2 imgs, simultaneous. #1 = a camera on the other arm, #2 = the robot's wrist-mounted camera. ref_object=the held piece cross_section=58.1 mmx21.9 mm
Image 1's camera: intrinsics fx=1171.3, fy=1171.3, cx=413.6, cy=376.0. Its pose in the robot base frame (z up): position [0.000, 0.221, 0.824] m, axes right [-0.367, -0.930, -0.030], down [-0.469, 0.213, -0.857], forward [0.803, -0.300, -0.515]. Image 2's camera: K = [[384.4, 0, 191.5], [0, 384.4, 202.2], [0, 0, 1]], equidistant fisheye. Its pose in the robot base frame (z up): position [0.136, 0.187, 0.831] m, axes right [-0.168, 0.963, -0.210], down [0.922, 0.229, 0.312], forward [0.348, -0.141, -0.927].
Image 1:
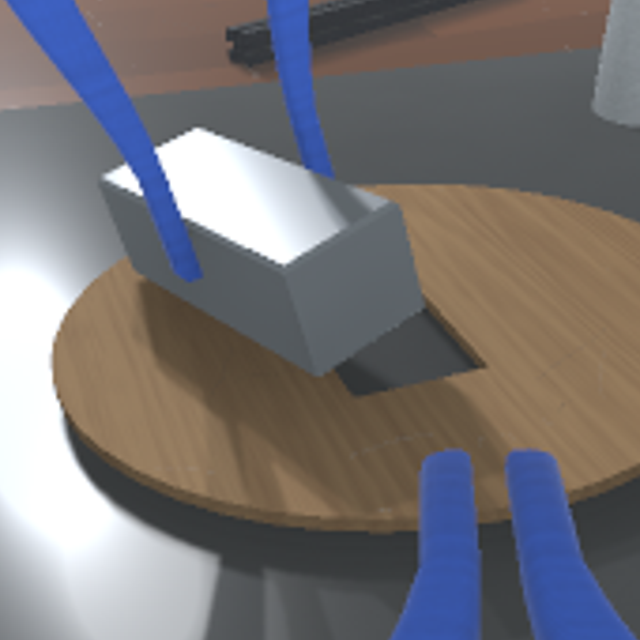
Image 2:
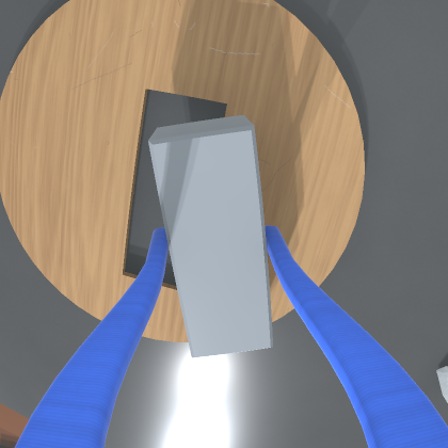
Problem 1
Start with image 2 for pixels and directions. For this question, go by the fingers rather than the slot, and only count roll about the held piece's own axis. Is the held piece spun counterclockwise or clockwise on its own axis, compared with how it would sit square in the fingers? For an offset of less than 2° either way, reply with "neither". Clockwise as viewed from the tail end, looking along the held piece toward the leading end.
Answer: counterclockwise

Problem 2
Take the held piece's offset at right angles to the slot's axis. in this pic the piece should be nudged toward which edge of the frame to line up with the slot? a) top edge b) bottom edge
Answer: a

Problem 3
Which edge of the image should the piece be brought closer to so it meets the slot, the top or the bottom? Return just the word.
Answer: top

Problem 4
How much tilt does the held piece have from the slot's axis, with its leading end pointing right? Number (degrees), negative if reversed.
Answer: -11.5

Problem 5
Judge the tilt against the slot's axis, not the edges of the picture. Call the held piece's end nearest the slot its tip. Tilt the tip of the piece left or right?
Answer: Right

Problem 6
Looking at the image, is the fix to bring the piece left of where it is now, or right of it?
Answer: The fix is to bring it left.

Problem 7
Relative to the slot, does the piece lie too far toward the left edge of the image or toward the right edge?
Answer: It lies too far toward the right edge.

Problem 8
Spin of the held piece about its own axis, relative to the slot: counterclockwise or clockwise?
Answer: counterclockwise

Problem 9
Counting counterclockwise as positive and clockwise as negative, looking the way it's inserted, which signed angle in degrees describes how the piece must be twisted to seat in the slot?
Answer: -18.6°

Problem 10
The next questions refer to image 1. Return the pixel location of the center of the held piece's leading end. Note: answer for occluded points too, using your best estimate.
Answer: (269, 291)

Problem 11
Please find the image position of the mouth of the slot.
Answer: (360, 302)

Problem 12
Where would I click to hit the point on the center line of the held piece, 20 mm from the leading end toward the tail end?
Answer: (235, 188)

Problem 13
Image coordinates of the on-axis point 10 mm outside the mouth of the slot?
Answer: (357, 250)

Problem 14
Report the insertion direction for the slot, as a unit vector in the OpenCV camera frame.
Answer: [0.03, 0.86, 0.51]

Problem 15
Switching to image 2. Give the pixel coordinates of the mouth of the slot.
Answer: (168, 198)

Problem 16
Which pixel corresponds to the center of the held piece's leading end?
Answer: (215, 226)

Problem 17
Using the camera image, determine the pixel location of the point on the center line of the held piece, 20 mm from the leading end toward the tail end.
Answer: (219, 260)

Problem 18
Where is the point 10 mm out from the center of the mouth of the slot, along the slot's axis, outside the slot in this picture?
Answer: (158, 209)

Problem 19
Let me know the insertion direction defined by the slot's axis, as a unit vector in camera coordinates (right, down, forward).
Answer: [0.21, -0.31, 0.93]

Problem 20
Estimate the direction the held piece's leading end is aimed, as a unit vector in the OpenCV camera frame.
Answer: [0.01, -0.33, 0.94]

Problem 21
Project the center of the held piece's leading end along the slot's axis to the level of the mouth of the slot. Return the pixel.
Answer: (217, 220)

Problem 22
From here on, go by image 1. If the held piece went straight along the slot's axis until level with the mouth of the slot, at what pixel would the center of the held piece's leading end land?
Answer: (271, 311)

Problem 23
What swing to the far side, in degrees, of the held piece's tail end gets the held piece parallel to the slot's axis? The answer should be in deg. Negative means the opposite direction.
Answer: 4.1

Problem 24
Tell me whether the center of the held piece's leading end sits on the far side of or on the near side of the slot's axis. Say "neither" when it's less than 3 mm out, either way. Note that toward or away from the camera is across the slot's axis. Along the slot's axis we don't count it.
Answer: neither
